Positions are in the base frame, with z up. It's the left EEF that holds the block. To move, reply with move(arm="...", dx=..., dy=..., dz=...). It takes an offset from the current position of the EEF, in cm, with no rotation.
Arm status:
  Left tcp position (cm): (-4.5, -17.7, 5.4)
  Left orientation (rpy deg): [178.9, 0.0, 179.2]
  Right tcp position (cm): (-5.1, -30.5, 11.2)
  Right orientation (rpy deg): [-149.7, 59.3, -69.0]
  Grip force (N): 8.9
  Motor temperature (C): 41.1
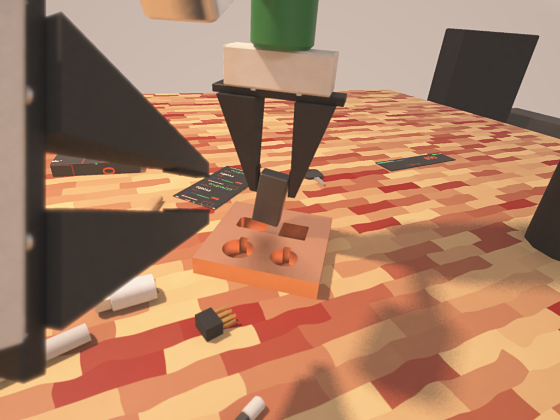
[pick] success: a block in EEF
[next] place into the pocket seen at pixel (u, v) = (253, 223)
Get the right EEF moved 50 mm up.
move(arm="right", dx=0.0, dy=0.0, dz=5.0)
